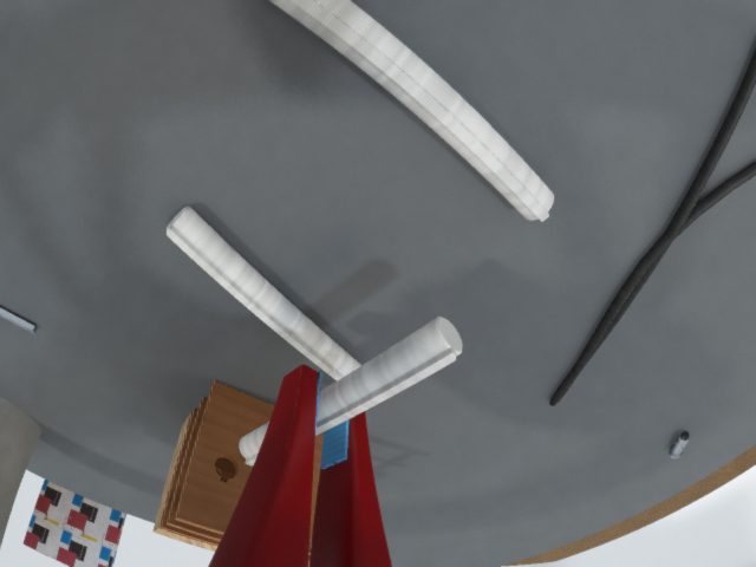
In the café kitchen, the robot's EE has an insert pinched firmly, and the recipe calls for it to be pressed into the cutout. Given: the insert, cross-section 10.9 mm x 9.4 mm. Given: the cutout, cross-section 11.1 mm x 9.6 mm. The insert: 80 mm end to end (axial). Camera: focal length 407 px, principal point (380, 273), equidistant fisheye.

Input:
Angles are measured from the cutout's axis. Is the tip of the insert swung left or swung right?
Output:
It's swung left.

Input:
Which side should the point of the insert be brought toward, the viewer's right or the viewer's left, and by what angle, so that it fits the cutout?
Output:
The viewer's right, 9°

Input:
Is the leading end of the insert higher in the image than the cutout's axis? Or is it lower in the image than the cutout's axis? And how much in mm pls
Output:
0.0 mm

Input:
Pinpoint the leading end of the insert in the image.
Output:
(250, 448)

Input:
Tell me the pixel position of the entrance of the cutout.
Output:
(226, 466)

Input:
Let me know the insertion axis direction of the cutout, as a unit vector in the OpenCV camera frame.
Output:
[-0.59, 0.60, 0.54]

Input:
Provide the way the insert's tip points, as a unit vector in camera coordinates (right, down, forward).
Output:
[-0.72, 0.55, 0.43]

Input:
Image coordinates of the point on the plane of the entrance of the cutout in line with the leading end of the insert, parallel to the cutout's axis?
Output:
(226, 466)
